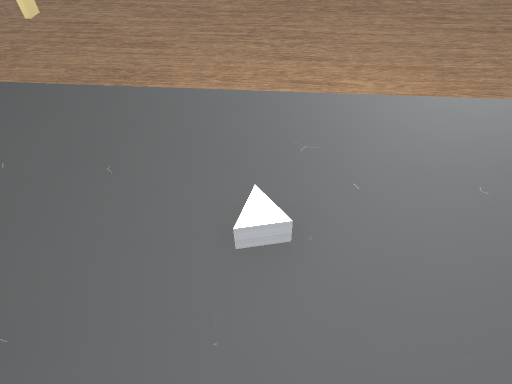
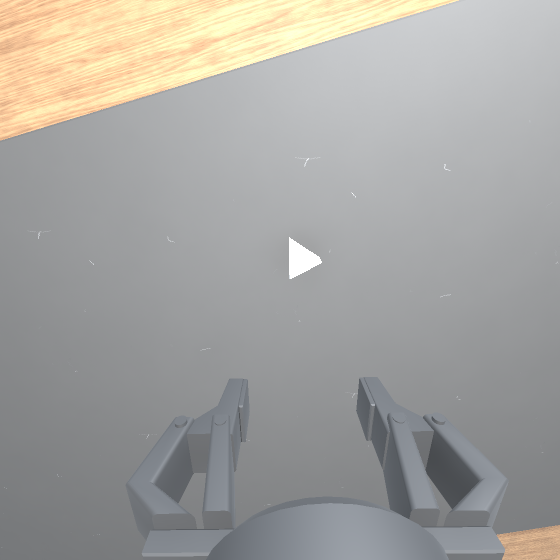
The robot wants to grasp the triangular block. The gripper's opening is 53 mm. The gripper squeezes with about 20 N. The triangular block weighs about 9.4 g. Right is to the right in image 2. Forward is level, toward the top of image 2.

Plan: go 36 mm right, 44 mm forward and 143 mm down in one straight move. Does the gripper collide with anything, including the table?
Yes.
